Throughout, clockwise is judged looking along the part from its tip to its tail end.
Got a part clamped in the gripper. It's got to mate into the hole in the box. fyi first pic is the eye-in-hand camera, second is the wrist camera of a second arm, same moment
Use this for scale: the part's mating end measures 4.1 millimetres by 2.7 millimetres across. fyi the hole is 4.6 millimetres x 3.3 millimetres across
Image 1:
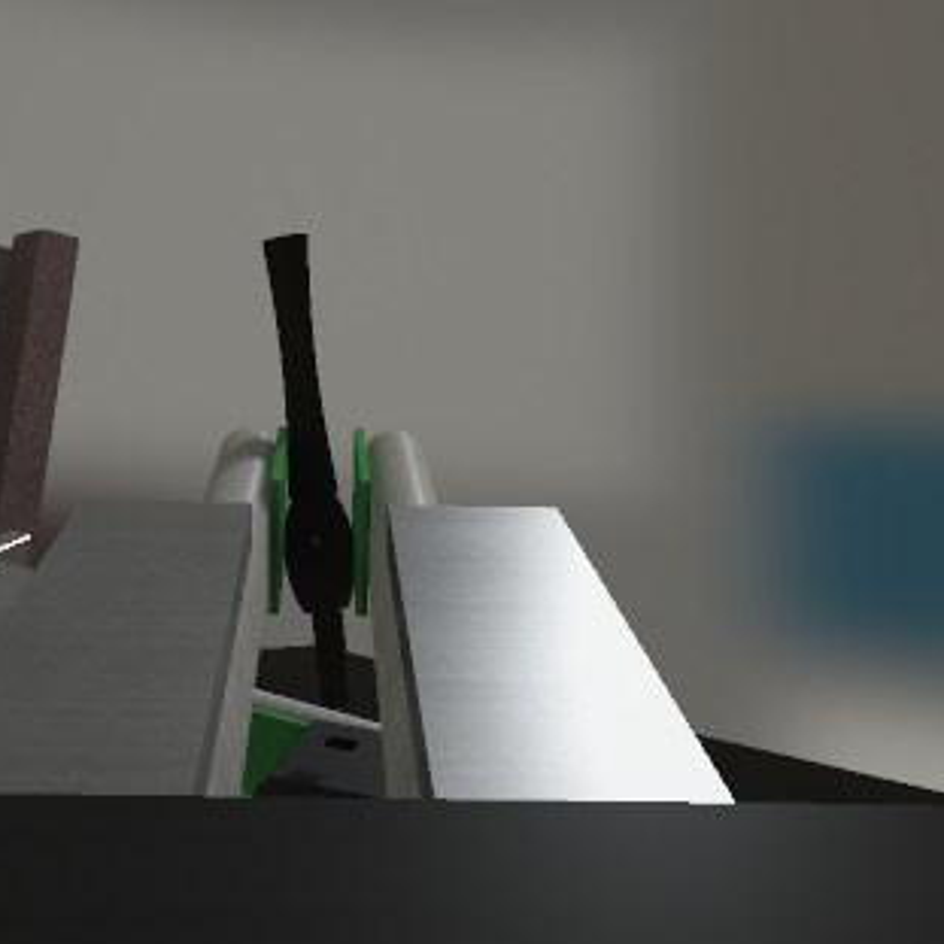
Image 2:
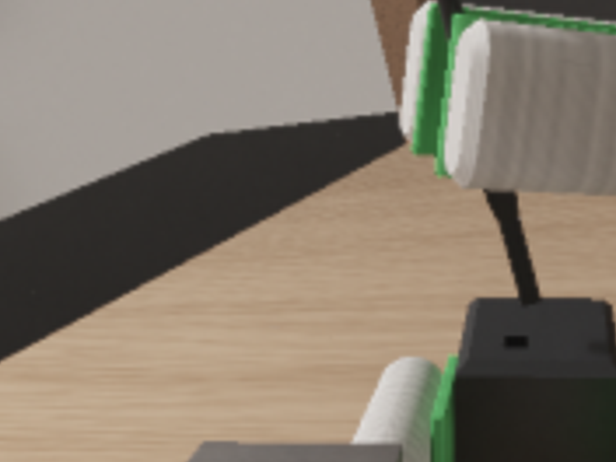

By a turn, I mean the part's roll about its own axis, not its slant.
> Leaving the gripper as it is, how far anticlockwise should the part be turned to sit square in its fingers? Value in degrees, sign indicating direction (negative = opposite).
-14

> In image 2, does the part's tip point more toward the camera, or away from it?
Away
